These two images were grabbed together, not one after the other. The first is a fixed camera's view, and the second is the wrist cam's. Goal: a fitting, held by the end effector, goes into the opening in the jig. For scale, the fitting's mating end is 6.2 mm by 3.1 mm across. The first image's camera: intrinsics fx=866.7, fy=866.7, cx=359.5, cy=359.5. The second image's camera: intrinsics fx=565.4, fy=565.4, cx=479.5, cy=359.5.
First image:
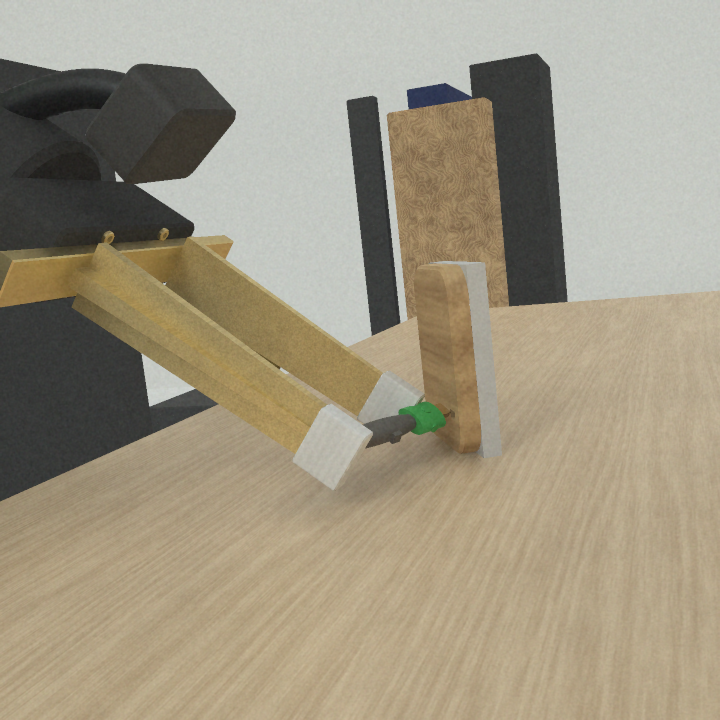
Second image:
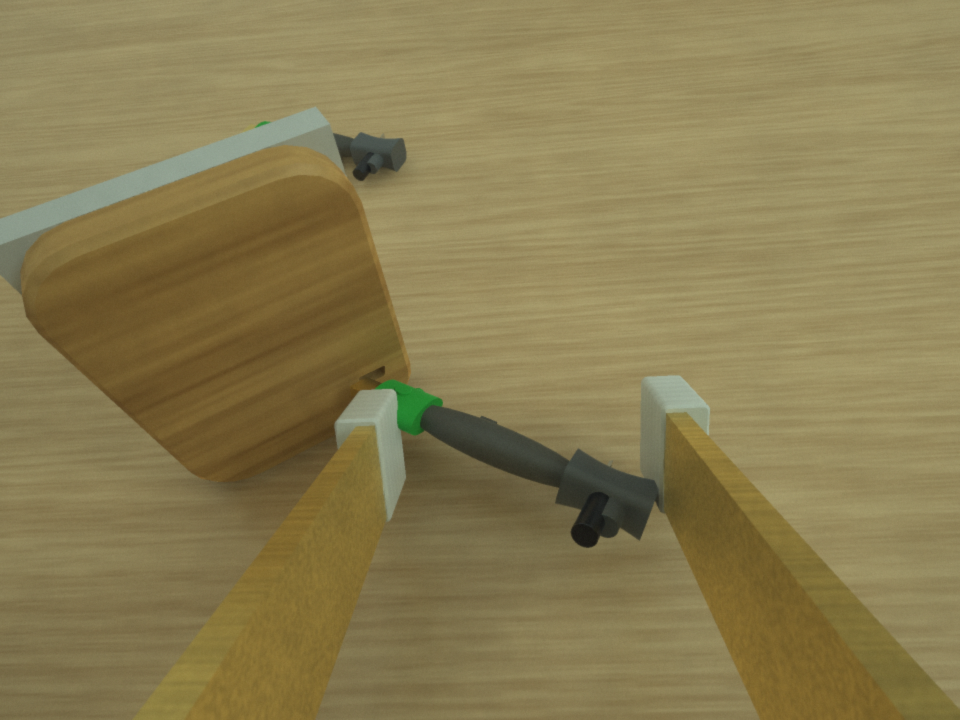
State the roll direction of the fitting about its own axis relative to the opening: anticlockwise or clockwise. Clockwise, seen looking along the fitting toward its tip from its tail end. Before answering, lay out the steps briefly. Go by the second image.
Across its tip, its midline runs from x=357, y=393 to x=358, y=381
Matched to the opening, that would run from x=359, y=391 to x=356, y=383
So it's rolled about 32° clockwise
Answer: Clockwise
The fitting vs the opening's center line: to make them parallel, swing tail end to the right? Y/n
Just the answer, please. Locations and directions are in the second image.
No
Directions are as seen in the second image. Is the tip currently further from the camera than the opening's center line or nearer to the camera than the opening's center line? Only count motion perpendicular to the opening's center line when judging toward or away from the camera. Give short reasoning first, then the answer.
The second image: tip at x=358, y=387, opening at x=373, y=375
The first image: tip at x=444, y=410, opening at x=452, y=414
Let g be the gap along the axis, d the offset away from the second image's camera, and s the offset to the right in the second image
s ≈ -4.1 mm
In the second image it looks 0.5 mm out along the axis: 0.78 g + 0.62 d + 0.01 s = 0.5
In the first image it looks -2.0 mm across the axis (down is positive): 0.99 d + 0.15 s = -2.0
Solving: g = 1.8 mm, d = -1.4 mm
Answer: Nearer
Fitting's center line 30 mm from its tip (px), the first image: x=386, y=429
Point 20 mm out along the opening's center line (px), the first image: x=399, y=422
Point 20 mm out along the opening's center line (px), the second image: x=411, y=441
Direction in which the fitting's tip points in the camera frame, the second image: [-0.88, -0.33, 0.33]
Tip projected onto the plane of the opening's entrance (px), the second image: x=354, y=381
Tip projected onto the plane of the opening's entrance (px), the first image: x=449, y=409
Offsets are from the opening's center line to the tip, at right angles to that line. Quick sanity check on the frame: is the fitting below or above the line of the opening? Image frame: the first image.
Above
